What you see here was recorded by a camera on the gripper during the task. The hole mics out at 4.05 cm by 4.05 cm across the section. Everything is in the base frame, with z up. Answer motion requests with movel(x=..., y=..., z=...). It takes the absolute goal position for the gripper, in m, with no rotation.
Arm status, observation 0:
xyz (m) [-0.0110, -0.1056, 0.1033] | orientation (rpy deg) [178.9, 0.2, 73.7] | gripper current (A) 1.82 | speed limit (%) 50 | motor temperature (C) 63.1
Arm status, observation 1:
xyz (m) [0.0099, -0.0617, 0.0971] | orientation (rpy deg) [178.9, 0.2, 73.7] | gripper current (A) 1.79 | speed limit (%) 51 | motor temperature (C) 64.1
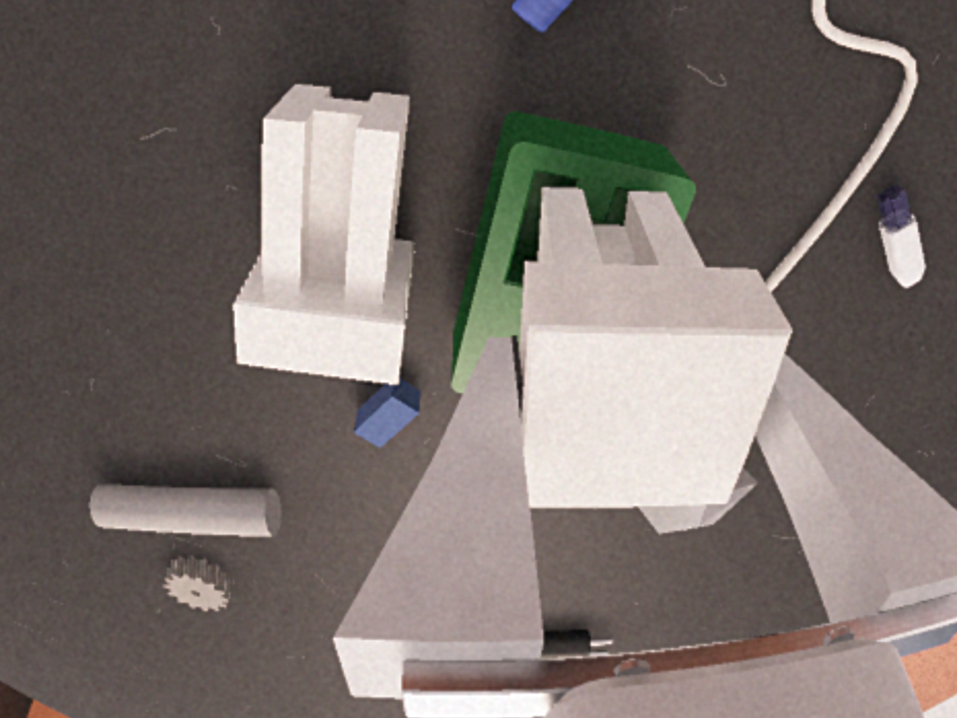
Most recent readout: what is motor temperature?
64.1 C
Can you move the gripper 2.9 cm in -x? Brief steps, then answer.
Now at [0.0099, -0.0617, 0.0971]
Move by [-0.0290, 0.0000, 0.0000]
x: 0.0099 - 0.0290 = -0.0191
y: -0.0617 + 0.0000 = -0.0617
z: 0.0971 + 0.0000 = 0.0971
=> movel(x=-0.0191, y=-0.0617, z=0.0971)
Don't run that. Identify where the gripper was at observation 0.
[-0.0110, -0.1056, 0.1033]
